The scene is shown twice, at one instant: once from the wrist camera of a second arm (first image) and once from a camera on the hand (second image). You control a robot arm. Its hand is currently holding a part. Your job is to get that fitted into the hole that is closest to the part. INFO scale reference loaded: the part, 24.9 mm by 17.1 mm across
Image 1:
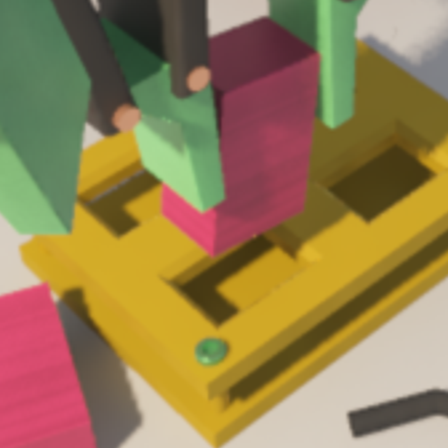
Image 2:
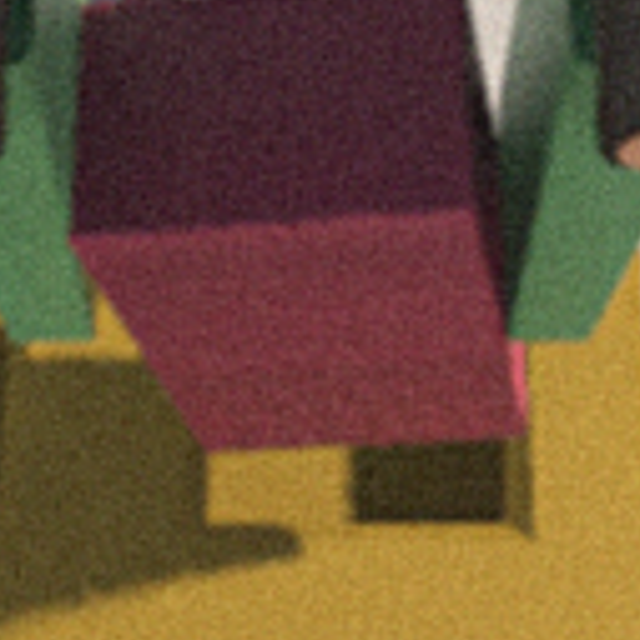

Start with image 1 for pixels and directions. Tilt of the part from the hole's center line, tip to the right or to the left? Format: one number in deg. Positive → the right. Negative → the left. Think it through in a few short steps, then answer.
Tip at (233, 213)
30 mm back along its center line: (241, 98)
If it were straight, that would be at (221, 109)
The difference has a component of 21.6 px to the right
At about 5.06 px/mm, that's 21.6 / 5.06 = 4.3 mm
Its top leans asin(4.3 / 30) = 8° that way, so its tip points to the left
So: -8
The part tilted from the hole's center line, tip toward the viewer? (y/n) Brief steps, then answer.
If it were straight, the part would be seen about 44° from end-on
It's seen about 50° from end-on
Its top leans 50 - 44 = 6° away from the viewer, so its tip points toward the viewer
So: Yes
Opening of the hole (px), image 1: (239, 265)
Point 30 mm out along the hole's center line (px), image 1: (228, 169)
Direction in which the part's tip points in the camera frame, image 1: [-0.15, 0.79, 0.59]
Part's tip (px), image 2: (365, 344)
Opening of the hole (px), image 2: (357, 417)
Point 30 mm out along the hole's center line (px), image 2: (367, 278)
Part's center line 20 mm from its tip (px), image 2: (323, 241)
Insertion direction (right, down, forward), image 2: [0.00, 0.43, 0.90]
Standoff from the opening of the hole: 16.9 mm
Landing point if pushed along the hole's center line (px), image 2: (359, 417)
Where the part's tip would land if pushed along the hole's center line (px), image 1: (239, 265)
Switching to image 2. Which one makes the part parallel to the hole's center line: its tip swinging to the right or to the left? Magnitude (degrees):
10° left
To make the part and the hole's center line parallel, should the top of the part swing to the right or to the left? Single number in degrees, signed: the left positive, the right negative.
-10
